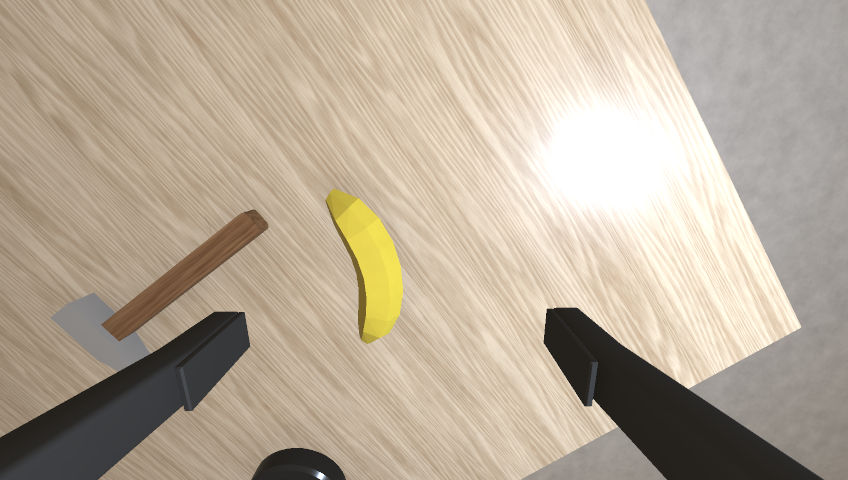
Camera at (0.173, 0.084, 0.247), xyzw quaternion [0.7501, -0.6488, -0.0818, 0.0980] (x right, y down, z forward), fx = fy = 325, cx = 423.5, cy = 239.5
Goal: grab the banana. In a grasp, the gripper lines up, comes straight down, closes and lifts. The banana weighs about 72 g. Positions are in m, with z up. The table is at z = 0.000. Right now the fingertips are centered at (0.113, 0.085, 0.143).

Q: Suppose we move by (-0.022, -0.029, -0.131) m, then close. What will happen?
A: A finger hits the banana on the way in.

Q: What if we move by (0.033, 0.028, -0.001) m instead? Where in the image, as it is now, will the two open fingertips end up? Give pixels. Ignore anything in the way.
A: (165, 228) and (484, 224)

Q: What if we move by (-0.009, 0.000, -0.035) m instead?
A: (287, 307) and (512, 304)

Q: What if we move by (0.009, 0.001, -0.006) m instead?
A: (253, 298) and (542, 294)

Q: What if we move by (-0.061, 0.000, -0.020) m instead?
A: (269, 422) and (497, 419)

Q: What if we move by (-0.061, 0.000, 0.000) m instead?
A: (246, 462) and (509, 458)

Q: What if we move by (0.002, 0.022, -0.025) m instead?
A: (227, 287) and (475, 284)

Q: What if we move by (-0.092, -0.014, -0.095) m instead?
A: (335, 377) and (483, 375)

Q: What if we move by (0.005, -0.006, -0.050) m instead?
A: (312, 270) and (523, 268)
